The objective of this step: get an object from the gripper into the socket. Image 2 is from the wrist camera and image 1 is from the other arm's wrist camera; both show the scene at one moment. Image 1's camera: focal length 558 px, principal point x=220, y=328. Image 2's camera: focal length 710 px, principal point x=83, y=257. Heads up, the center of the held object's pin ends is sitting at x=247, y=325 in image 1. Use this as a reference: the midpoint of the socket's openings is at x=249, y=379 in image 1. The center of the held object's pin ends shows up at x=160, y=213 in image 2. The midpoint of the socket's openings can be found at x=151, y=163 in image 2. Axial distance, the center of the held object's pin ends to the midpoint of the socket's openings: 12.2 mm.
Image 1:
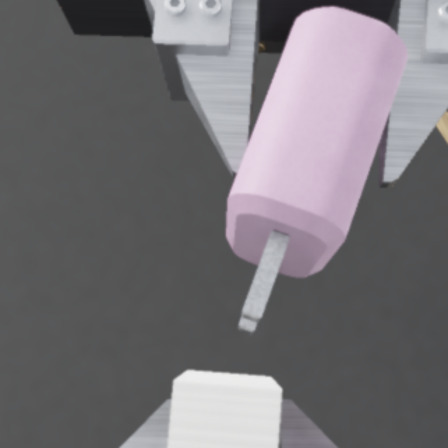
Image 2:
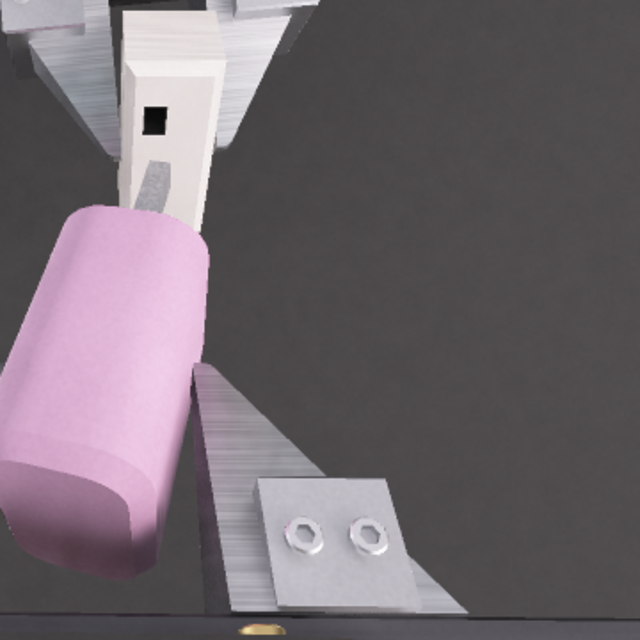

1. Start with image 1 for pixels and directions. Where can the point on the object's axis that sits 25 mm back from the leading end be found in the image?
x=284, y=224
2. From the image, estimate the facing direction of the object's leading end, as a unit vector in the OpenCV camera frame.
[-0.34, 0.93, -0.12]
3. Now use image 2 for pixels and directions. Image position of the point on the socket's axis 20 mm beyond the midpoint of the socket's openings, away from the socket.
x=157, y=231
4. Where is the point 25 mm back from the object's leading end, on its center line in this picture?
x=132, y=308
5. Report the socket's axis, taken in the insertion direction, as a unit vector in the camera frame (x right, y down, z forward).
[0.01, -0.75, 0.67]
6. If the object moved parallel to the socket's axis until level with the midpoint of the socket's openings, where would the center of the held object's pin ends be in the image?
x=157, y=173
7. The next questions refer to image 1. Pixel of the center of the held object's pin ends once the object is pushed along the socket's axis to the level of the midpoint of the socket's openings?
x=243, y=379
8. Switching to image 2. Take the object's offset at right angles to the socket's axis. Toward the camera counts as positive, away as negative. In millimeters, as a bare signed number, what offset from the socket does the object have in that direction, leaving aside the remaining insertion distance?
-2.9
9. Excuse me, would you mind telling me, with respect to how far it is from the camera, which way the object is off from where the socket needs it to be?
Too far from the camera
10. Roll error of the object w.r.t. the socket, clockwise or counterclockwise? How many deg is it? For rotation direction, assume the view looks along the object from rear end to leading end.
4 deg counterclockwise
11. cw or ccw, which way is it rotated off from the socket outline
ccw
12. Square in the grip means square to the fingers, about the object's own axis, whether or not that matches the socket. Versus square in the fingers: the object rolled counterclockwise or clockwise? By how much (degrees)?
4 deg counterclockwise
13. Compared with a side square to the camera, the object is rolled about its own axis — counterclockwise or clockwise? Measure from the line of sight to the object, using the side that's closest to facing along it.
Counterclockwise
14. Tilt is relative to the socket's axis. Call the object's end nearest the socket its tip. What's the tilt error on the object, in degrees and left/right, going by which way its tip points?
15° right
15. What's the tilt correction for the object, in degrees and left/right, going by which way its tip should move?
15° left
